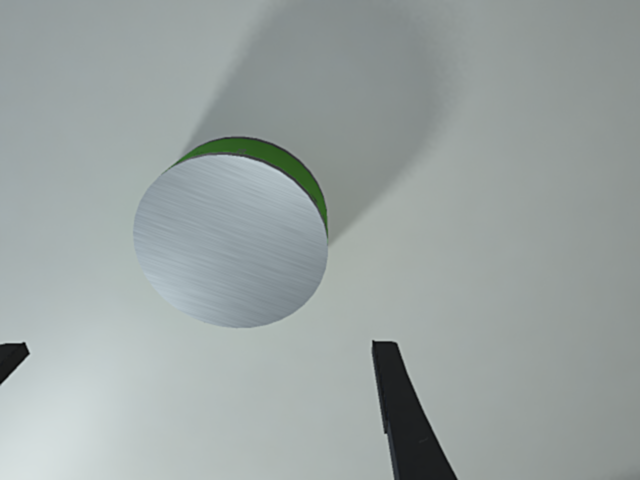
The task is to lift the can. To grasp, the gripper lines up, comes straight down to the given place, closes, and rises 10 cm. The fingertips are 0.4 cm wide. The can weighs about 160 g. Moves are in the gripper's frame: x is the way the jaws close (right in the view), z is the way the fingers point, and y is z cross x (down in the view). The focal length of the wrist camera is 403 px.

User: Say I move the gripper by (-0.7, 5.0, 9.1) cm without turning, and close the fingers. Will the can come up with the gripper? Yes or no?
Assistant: No

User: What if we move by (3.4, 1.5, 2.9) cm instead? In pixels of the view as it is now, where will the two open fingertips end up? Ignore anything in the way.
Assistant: (191, 323) and (457, 322)

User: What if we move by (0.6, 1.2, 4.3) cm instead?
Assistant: (127, 294) and (373, 293)

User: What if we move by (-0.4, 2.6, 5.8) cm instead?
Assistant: (128, 303) and (345, 302)
